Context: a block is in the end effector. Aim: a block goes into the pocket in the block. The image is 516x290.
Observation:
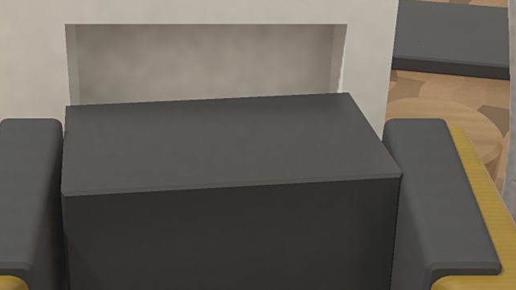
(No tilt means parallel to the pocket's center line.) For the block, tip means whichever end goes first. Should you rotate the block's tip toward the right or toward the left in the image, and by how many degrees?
Toward the right, 6°

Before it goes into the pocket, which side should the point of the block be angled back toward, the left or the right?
It should be angled back toward the right.

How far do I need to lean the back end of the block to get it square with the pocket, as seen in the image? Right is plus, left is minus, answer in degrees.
-6°

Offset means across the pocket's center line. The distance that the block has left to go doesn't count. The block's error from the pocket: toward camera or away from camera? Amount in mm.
Away from camera, 5.3 mm.

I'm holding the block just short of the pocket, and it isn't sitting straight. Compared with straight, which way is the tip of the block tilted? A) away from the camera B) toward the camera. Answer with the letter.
A

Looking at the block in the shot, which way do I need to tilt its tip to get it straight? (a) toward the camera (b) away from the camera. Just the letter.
a
